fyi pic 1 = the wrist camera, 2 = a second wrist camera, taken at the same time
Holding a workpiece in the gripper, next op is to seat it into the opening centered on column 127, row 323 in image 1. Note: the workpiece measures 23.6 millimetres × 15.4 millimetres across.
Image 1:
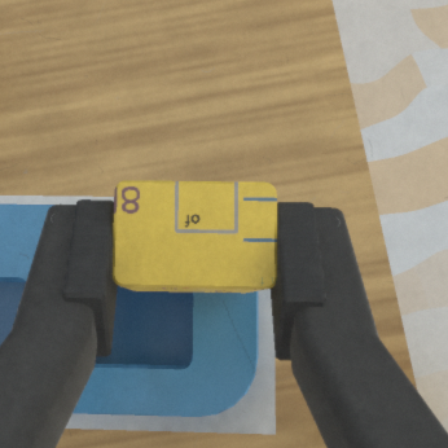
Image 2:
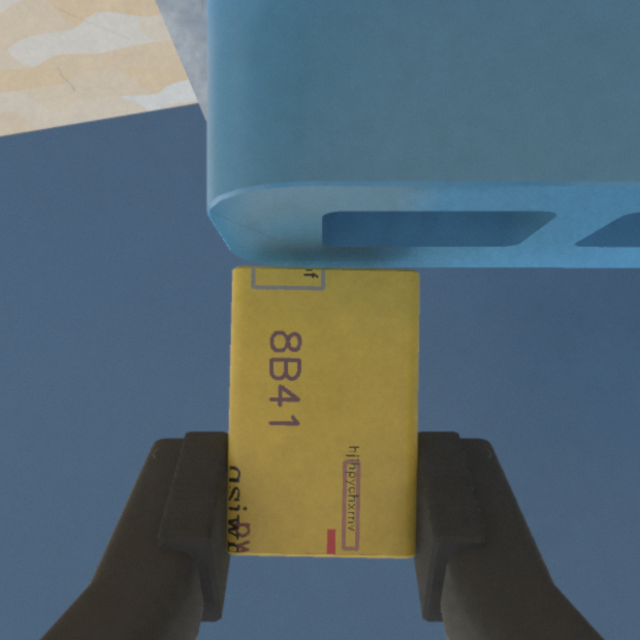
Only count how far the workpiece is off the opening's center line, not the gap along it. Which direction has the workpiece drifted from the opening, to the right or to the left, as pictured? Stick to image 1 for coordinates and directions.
It has drifted to the right.
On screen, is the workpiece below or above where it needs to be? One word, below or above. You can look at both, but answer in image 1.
above
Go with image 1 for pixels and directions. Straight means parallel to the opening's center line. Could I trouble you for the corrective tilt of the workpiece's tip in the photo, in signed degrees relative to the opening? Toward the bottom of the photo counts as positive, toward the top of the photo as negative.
+1.7°
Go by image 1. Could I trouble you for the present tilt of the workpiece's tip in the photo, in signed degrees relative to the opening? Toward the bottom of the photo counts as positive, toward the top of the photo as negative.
-1.7°
